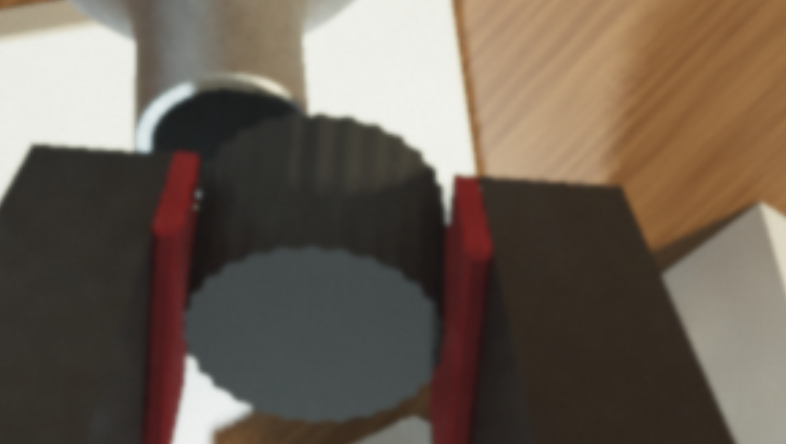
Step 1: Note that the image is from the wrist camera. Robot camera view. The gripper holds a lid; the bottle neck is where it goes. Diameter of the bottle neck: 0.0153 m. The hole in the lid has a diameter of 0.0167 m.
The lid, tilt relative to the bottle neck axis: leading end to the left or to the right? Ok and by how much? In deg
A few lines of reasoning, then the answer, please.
Leading end at (322, 204)
10 mm back along its center line: (316, 290)
If it were straight, that would be at (329, 290)
The difference has a component of 13.0 px to the left
At about 12.31 px/mm, that's 13.0 / 12.31 = 1.1 mm
Its rear end leans asin(1.1 / 10) = 6° that way, so its leading end points to the right
Answer: Right, 6°

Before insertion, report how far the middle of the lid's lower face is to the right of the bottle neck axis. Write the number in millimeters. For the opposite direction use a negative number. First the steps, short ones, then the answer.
Leading end at (322, 204), bottle neck at (222, 143)
Gap along the axis ≈ 5.0 mm
Pushed straight on, it lands at (318, 163)
Its miss has a component of 94.7 px to the right
Scale that way ≈ 11.64 px/mm
Offset = 94.7 / 11.64 = 8.1 mm
Answer: 8.1

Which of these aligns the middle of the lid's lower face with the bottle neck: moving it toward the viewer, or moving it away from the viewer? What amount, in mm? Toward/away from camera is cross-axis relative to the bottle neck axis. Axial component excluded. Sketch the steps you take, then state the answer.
Leading end at (322, 204), bottle neck at (222, 143)
Gap along the axis ≈ 5.0 mm
Pushed straight on, it lands at (318, 163)
Its miss has a component of 26.1 px away from the viewer
Scale that way ≈ 8.48 px/mm
Offset = 26.1 / 8.48 = 3.1 mm
Answer: Toward, 3.1 mm
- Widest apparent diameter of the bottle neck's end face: 178 px
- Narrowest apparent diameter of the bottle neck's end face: 131 px
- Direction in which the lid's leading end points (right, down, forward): [0.08, -0.73, 0.68]
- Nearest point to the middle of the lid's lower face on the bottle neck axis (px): (224, 183)
